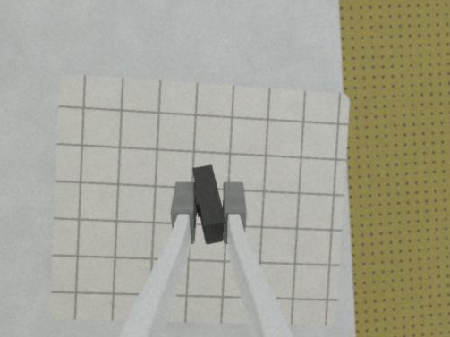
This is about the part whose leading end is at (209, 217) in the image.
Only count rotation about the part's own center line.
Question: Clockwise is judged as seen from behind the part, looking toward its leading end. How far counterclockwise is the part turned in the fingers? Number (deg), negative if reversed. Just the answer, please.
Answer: 12
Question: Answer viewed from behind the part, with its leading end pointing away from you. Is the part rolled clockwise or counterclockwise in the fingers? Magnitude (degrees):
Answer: 12° counterclockwise
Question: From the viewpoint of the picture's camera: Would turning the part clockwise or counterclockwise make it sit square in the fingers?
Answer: clockwise
